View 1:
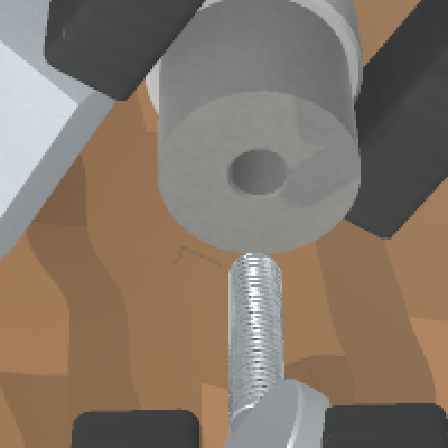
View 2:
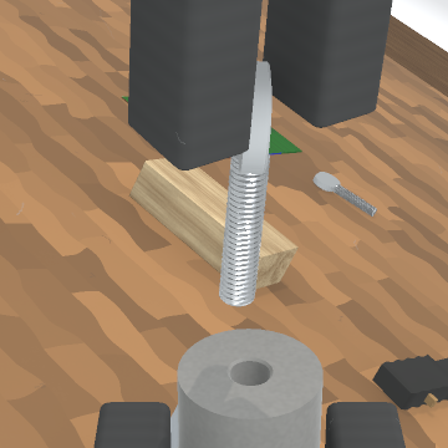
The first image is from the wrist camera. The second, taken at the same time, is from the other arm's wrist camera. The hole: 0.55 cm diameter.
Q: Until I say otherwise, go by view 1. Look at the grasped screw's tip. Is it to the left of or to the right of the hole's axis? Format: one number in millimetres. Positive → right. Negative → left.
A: -1

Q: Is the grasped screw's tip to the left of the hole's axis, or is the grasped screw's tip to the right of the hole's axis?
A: left

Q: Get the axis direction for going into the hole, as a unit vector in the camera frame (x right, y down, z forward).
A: [0.01, -0.47, 0.88]

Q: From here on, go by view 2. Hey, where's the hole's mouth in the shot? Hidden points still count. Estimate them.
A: (250, 371)

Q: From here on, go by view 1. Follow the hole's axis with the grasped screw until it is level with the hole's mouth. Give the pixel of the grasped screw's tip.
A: (252, 210)

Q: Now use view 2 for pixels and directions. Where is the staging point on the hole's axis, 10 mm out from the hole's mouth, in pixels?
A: (250, 308)

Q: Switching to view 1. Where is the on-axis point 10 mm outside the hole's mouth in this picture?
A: (262, 242)

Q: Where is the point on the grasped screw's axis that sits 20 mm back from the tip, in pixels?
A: (257, 411)

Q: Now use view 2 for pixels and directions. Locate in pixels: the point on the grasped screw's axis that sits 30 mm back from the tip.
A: (256, 99)

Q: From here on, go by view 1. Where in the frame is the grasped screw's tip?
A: (254, 274)

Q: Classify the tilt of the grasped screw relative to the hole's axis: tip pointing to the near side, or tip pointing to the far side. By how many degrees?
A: far side, 6.1°

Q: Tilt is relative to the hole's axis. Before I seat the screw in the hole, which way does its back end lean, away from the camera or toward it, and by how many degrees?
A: Toward the camera, by 6.1 degrees.

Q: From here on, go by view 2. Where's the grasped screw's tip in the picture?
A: (236, 295)

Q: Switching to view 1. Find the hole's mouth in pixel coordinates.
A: (259, 174)

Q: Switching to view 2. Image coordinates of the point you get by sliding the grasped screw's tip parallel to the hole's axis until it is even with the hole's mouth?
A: (236, 353)

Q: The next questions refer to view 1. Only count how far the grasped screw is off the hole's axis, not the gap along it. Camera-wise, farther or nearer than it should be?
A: Farther

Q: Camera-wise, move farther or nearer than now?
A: Nearer

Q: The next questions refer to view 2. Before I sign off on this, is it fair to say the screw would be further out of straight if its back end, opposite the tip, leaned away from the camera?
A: No

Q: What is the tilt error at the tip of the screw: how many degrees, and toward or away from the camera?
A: 4.4° away from the camera
